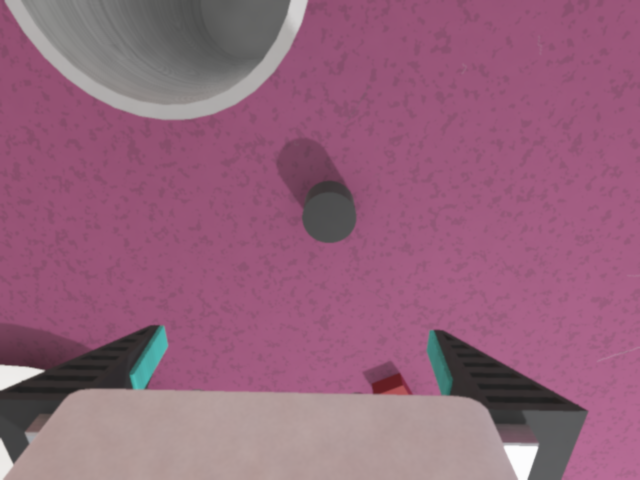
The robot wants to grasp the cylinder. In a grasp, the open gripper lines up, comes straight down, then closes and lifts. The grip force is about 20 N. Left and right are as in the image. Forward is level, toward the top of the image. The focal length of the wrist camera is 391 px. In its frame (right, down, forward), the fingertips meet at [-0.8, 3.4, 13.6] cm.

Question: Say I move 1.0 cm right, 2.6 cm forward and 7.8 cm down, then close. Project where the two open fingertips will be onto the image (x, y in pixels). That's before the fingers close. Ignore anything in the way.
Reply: [235, 195] and [416, 198]

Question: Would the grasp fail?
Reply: Yes.
